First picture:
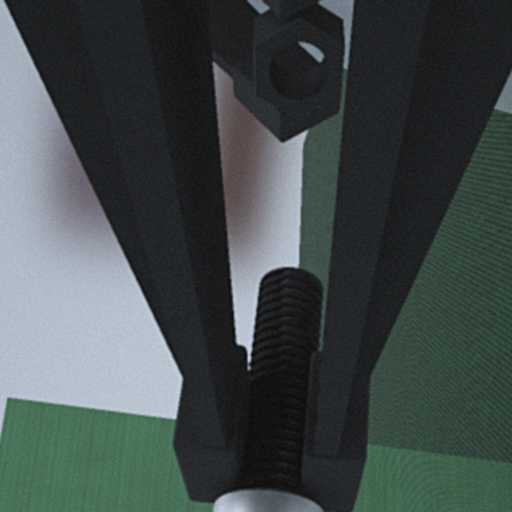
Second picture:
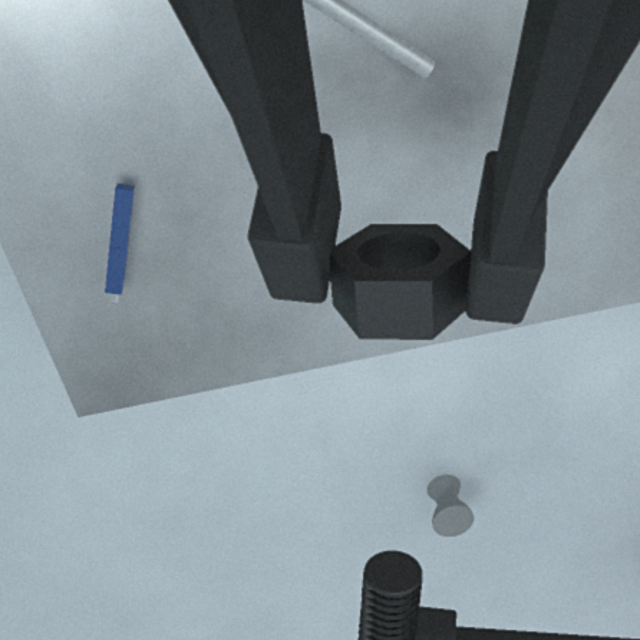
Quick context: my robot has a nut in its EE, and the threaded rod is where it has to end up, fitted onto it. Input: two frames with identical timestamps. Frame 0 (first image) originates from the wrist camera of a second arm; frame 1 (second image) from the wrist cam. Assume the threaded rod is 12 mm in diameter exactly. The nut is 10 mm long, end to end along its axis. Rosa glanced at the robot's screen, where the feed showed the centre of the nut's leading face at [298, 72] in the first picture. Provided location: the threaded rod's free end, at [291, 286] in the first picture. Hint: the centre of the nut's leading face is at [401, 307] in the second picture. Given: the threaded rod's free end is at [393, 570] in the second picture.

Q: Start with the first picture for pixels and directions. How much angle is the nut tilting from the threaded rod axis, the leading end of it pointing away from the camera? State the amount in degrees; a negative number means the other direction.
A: -7

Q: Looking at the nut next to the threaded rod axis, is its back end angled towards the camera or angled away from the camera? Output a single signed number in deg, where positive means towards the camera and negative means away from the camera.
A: -7

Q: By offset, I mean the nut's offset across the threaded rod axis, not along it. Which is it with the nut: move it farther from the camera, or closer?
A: Move it closer to the camera, 2.9 mm.

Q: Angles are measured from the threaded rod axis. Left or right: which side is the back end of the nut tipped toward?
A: Left

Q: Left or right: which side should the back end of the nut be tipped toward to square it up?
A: Right
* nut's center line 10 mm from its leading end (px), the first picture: [298, 45]
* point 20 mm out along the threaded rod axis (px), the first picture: [299, 201]
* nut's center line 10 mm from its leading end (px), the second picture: [398, 251]
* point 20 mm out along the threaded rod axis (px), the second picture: [401, 489]
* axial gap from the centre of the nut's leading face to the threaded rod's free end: 0.0587 m
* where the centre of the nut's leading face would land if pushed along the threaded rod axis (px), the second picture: [378, 581]
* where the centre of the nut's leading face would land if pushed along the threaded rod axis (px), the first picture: [274, 294]

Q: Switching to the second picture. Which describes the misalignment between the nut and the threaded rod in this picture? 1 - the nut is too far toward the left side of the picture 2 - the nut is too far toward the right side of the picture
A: 1
